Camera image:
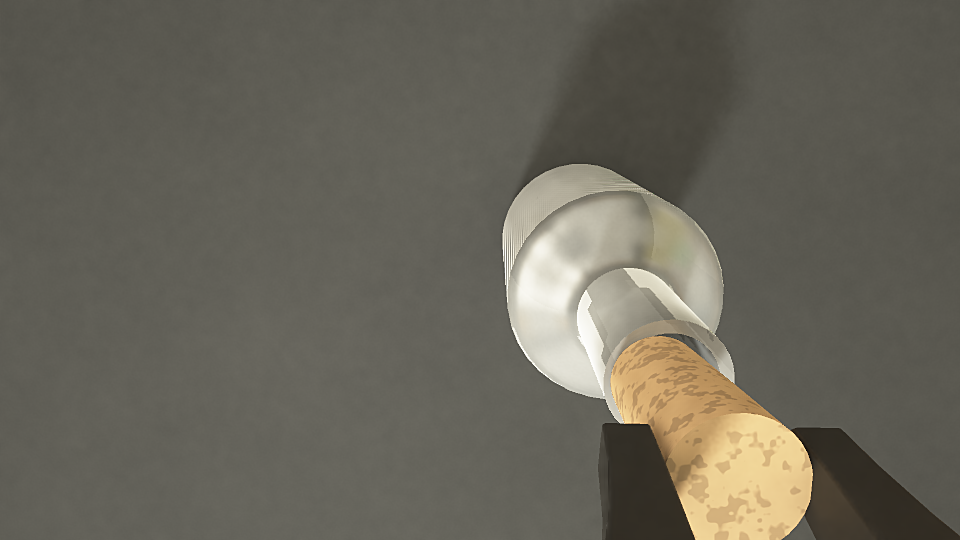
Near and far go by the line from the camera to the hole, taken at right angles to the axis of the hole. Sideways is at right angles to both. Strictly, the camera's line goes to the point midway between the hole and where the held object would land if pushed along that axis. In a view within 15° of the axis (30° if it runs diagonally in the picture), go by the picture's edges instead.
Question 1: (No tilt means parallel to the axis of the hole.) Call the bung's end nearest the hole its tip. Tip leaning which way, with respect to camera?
Away from the camera.
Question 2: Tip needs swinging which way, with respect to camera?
Toward the camera.
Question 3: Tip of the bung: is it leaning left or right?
Left.
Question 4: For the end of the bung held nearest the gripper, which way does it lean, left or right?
right
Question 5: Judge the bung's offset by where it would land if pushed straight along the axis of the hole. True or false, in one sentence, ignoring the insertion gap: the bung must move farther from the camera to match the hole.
True, it must move farther from the camera.
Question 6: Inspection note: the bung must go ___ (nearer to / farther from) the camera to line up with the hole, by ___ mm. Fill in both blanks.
Farther from, 1.4 mm
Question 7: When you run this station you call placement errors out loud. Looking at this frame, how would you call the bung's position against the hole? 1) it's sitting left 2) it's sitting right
1
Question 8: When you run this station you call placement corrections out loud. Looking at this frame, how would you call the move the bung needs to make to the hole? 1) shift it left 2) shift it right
2
